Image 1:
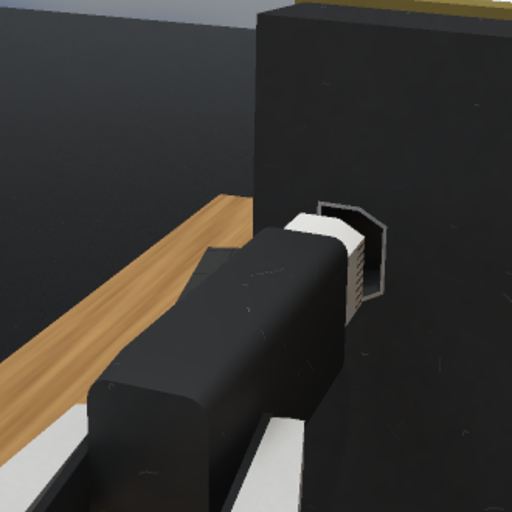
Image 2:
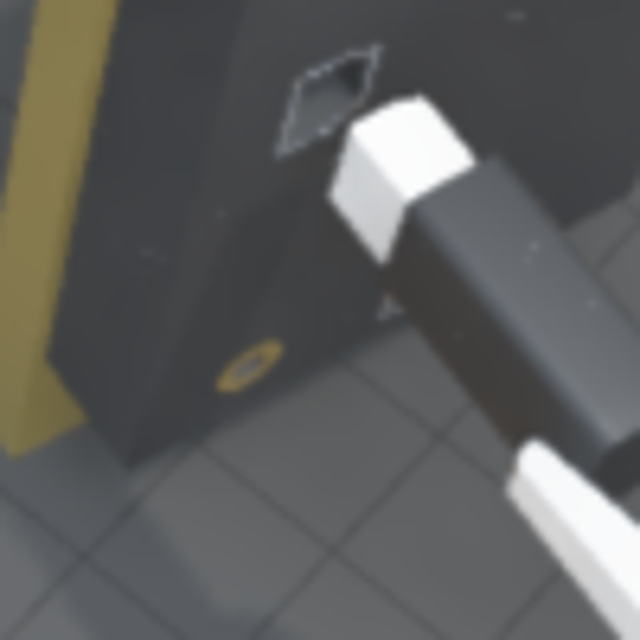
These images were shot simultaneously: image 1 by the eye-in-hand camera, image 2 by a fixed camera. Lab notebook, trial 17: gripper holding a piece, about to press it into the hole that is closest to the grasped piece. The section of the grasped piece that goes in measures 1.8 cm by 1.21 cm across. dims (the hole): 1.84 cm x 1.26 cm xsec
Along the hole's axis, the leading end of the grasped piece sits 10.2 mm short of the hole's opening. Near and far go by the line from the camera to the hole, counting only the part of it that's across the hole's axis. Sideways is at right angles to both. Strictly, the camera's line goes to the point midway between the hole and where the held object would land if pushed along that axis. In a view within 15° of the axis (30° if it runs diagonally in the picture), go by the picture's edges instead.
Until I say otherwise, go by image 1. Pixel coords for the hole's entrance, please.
(350, 255)

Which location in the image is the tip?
(331, 264)

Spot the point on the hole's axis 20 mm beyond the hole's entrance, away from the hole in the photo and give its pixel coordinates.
(309, 305)

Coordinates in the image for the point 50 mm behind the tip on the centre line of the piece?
(171, 452)

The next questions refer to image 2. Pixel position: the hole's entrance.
(329, 97)

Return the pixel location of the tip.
(377, 142)

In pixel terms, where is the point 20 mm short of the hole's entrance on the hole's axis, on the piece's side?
(417, 208)

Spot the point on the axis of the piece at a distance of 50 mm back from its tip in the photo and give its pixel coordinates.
(610, 432)

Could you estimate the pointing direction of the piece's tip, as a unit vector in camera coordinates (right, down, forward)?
[-0.50, -0.73, 0.47]

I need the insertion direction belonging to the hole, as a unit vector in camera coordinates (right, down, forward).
[-0.50, -0.73, 0.47]

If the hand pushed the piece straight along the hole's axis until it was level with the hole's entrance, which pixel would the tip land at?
(332, 86)

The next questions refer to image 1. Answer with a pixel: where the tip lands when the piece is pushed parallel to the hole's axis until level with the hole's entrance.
(350, 241)

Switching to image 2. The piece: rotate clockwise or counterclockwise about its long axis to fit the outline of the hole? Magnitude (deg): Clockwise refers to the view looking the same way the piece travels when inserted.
0°

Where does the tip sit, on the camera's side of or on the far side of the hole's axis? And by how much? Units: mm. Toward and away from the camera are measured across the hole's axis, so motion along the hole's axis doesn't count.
camera's side, 2 mm

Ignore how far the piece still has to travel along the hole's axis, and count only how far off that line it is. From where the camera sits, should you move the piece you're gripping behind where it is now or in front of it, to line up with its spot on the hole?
Behind

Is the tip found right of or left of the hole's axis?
right
